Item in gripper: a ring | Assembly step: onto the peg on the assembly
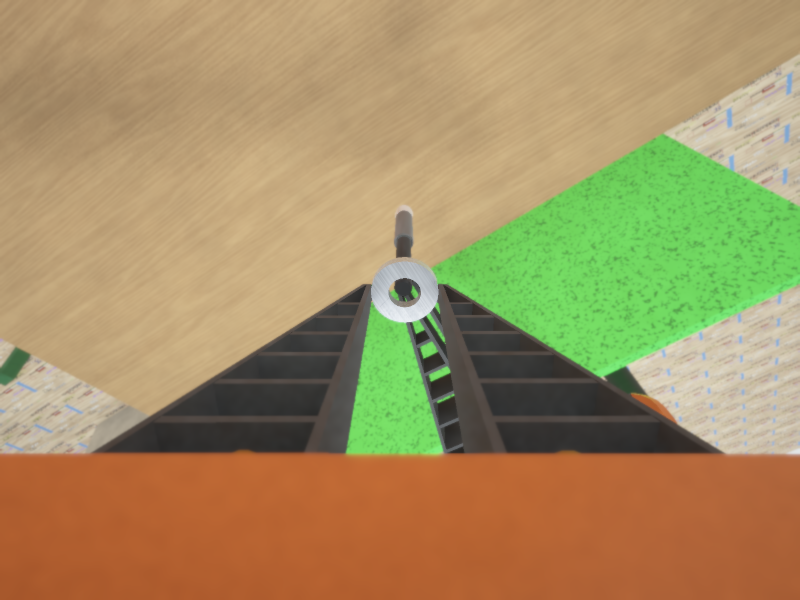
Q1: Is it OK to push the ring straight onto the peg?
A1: Yes. It's lined up and straight, so push it straight on.
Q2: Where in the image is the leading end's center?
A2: (404, 287)
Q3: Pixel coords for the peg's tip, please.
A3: (403, 288)
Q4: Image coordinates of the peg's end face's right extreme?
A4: (410, 288)
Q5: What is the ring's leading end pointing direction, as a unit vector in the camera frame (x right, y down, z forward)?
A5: [0.02, -0.45, 0.89]
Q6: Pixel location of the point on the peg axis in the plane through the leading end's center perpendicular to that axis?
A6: (403, 291)
